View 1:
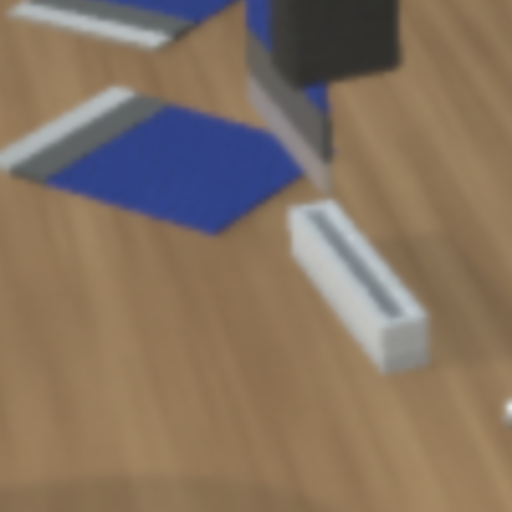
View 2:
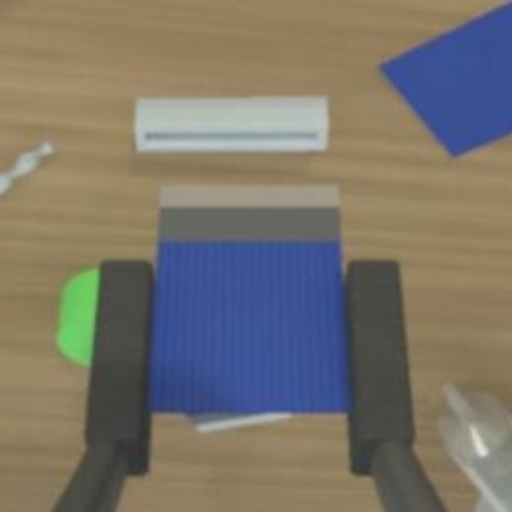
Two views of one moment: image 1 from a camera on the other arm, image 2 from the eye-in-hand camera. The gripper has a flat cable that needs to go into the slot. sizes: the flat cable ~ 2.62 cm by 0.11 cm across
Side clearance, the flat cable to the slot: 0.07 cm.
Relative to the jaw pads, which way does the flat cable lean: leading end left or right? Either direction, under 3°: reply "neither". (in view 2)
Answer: neither
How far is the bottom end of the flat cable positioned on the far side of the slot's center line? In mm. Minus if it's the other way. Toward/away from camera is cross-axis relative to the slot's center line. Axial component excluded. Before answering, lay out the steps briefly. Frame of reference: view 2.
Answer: View 2: leading end at (249, 187), slot at (231, 139)
View 1: leading end at (289, 146), slot at (356, 260)
Let g be the gap along the axis, d the offset away from view 2's camera, and s the offset to the right in view 2
s ≈ 2.8 mm
In view 2 it looks 7.0 mm out along the axis: 0.76 g + 0.65 d - 0.01 s = 7.0
In view 1 it looks -7.1 mm across the axis (right is positive): 0.95 d - 0.33 s = -7.1
Solving: g = 14.8 mm, d = -6.5 mm
Final answer: -6.5
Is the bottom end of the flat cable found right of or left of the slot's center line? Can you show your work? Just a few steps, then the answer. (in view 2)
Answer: Leading end at (249, 187), slot at (231, 139)
Gap along the axis ≈ 15.0 mm
Pushed straight in, it lands at (249, 110)
Its miss has a component of 17.7 px right
Scale that way ≈ 6.32 px/mm
Offset = 17.7 / 6.32 = 2.8 mm
Final answer: Right
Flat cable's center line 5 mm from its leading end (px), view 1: (288, 106)
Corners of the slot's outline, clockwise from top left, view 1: (306, 211), (325, 207), (410, 313), (390, 317)
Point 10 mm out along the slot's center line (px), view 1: (353, 184)
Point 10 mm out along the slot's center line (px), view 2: (231, 188)
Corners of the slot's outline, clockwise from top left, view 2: (145, 134), (317, 133), (316, 143), (146, 144)
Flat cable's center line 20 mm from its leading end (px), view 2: (249, 302)
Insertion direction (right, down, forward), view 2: [0.00, -0.87, 0.50]
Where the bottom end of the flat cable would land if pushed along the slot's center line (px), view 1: (294, 260)
